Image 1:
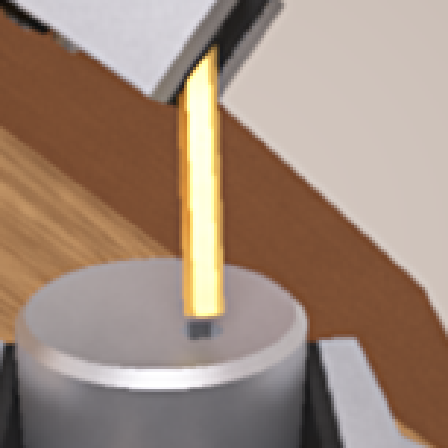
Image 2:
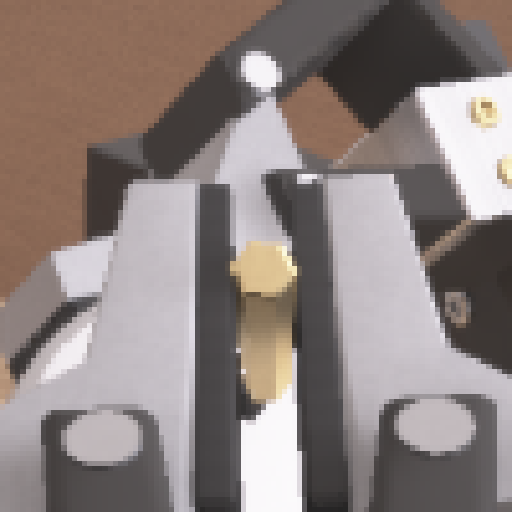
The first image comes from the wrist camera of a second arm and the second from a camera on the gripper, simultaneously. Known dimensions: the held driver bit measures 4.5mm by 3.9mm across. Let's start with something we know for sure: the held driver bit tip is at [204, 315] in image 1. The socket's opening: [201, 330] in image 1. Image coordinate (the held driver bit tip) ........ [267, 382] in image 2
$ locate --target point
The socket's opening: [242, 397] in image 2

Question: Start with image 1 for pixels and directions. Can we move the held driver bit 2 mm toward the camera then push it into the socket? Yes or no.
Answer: No. That move goes the wrong way. Tilt the held driver bit's back end 2° right and 22° toward the camera, pivoting on its leading end. Shift the held driver bit 2 mm away from the camera. Then push it straight in.
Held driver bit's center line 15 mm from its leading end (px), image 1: [200, 182]
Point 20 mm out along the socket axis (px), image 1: [203, 161]
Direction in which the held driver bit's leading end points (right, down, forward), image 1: [0.03, 1.00, -0.02]
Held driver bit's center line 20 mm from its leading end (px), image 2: [265, 341]
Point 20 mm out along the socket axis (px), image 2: [321, 325]
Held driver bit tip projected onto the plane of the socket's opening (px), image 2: [257, 390]
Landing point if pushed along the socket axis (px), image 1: [203, 336]
